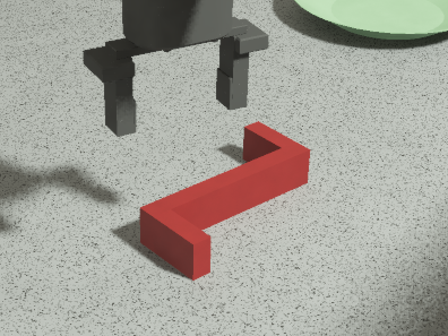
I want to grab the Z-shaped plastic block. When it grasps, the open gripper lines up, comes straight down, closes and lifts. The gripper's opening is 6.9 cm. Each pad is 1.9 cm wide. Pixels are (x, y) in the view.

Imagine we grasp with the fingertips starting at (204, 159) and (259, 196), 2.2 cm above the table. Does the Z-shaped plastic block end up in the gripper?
Yes.
